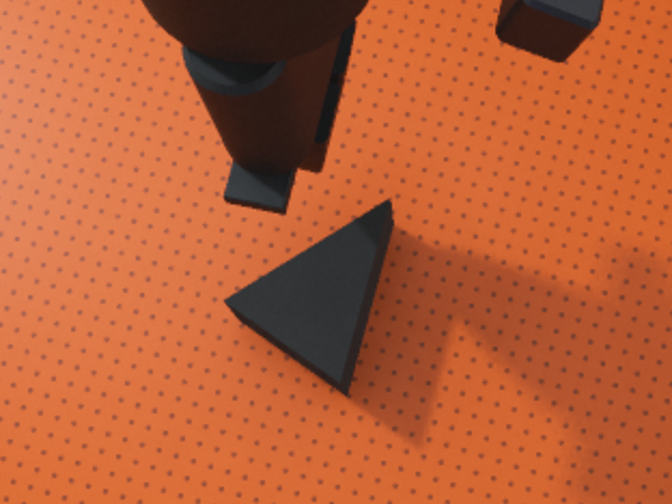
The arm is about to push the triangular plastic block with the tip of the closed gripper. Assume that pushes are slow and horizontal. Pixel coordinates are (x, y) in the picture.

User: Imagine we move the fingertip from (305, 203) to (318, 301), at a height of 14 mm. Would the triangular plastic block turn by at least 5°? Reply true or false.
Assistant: false

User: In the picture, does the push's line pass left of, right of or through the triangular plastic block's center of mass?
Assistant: Through it

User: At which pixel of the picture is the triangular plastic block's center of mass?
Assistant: (322, 303)
